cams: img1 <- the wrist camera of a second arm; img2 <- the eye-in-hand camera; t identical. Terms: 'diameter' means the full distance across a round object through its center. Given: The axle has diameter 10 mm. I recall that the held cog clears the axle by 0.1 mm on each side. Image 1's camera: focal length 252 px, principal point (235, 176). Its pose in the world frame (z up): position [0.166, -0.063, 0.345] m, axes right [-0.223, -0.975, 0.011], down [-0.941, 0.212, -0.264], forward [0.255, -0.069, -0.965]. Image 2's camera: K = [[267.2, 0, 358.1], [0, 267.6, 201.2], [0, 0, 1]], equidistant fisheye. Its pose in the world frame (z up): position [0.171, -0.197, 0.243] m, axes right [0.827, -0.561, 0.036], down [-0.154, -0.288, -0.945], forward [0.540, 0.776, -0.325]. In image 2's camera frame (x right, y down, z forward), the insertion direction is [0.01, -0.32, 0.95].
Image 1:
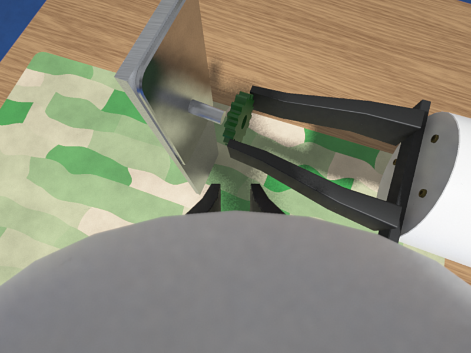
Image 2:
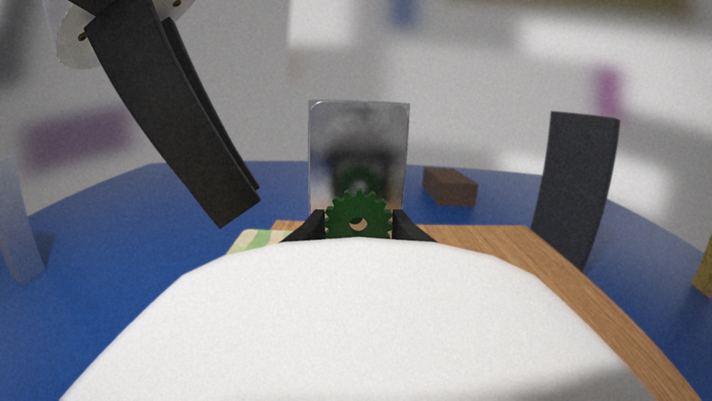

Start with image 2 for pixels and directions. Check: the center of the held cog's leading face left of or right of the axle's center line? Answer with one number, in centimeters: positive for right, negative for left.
0.24
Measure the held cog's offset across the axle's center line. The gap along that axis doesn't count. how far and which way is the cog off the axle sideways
2.4 mm right
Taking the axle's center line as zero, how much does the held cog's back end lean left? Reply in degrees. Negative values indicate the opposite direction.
0.9
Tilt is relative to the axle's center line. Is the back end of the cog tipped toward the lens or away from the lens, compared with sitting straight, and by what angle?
Toward the lens, 5.9°
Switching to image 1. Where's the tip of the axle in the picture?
(223, 117)
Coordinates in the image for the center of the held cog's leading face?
(234, 118)
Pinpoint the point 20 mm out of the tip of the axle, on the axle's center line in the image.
(249, 127)
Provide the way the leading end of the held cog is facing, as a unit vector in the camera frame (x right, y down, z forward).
[-0.92, -0.35, 0.19]
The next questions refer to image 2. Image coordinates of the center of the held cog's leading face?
(358, 221)
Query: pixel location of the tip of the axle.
(354, 216)
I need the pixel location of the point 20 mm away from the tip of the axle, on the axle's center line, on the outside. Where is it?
(353, 231)
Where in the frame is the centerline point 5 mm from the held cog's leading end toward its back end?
(358, 224)
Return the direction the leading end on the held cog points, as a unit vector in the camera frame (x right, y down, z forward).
[0.02, -0.23, 0.97]
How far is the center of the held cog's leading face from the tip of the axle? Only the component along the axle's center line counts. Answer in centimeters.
0.75 cm
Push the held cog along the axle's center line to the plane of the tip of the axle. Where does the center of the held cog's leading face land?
(358, 216)
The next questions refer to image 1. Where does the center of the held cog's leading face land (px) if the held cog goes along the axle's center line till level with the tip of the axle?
(224, 115)
